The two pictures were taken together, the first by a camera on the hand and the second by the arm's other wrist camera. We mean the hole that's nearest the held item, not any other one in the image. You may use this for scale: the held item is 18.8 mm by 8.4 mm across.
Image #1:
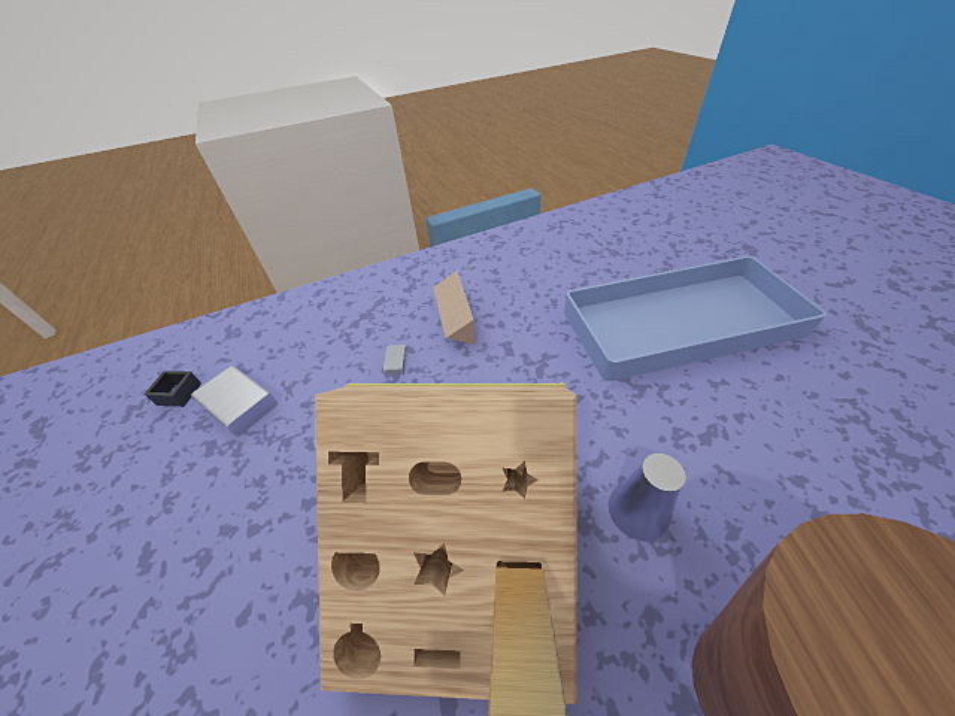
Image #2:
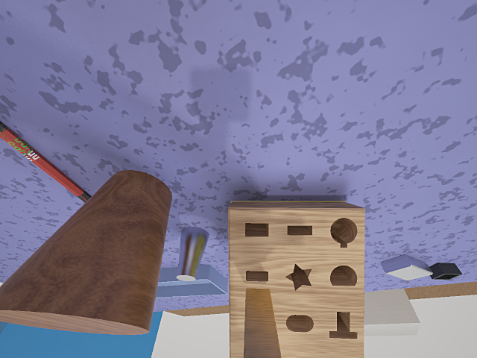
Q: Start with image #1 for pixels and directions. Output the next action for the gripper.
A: Move the held item 6 mm away from the viewer. Then push it straight in.
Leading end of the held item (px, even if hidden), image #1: (519, 578)
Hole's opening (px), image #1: (519, 571)
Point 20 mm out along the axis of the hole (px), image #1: (520, 603)
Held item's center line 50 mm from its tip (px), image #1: (526, 693)
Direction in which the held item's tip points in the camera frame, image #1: [0.08, -0.03, 1.00]
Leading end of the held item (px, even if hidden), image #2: (257, 293)
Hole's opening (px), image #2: (257, 276)
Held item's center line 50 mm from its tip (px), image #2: (261, 352)
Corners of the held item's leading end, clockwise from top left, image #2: (246, 288), (269, 289), (269, 298), (246, 297)
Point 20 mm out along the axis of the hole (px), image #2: (257, 290)
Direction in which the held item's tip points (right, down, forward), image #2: [0.06, -0.02, 1.00]
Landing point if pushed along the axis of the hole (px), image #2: (257, 283)
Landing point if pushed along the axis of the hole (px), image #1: (518, 558)
